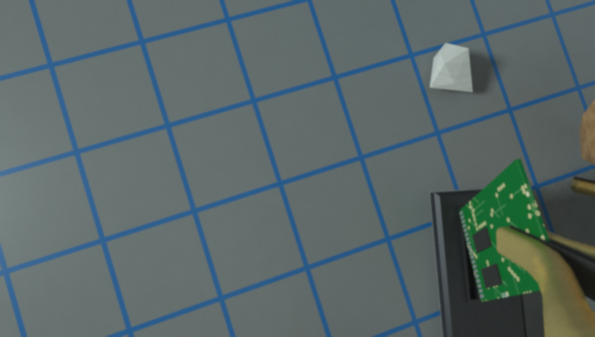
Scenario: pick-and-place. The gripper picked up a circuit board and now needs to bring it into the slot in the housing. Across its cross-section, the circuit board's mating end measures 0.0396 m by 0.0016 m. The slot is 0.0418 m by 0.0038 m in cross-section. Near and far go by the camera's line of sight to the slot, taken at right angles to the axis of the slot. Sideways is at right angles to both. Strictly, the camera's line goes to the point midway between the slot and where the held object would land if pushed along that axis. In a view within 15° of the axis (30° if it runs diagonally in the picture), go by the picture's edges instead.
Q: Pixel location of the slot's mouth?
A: (469,253)
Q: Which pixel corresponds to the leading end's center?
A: (471,253)
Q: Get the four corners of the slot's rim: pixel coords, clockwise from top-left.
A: (461,209), (469,208), (478,299), (470,299)
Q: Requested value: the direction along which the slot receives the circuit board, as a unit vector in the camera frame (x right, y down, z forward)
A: [0.07, 0.06, 1.00]
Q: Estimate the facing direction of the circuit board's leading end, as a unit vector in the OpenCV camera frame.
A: [0.08, 0.42, 0.90]
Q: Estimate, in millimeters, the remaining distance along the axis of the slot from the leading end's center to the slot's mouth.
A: 7.4 mm
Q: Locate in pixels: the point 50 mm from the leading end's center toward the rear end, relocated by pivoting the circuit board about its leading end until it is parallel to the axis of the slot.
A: (543,285)
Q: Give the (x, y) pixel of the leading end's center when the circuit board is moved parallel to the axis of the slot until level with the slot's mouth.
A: (464,250)
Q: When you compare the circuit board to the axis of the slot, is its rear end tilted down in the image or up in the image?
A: Up
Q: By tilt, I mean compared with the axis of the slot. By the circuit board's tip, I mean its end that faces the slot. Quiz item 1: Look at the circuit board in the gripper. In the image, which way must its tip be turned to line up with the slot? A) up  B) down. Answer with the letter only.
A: A
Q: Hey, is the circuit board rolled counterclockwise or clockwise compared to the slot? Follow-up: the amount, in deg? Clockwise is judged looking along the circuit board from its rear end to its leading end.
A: 0°
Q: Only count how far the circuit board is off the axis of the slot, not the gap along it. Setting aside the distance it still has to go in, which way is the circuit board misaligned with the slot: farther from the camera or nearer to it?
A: Nearer
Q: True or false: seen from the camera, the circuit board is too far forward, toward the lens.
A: True
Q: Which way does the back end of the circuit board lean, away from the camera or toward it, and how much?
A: Toward the camera, 10 degrees.
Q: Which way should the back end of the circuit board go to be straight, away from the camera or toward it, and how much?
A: Away from the camera, 10 degrees.
